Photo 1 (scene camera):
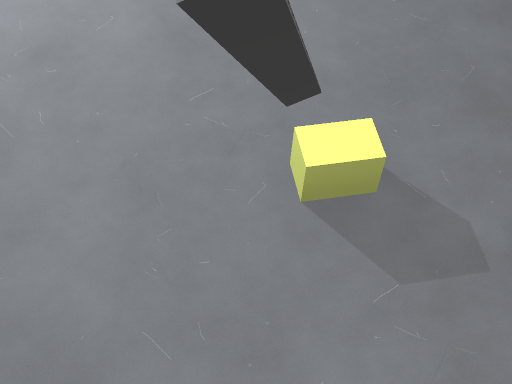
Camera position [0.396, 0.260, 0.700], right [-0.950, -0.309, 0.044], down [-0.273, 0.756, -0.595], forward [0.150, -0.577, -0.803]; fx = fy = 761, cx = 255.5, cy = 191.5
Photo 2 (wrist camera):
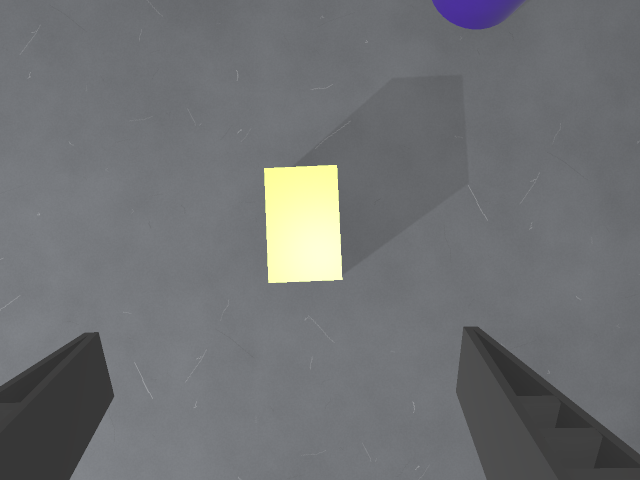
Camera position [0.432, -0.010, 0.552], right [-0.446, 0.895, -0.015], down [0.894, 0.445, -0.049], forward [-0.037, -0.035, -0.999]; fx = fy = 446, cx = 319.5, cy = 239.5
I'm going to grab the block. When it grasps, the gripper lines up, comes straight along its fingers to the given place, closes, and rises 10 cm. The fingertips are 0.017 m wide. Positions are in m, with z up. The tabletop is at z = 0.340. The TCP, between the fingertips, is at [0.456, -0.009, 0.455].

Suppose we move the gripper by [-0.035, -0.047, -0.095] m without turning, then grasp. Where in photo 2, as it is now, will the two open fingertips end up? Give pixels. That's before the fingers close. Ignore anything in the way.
[157, 193] and [331, 189]

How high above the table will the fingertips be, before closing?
0.019 m

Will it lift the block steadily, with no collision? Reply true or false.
false
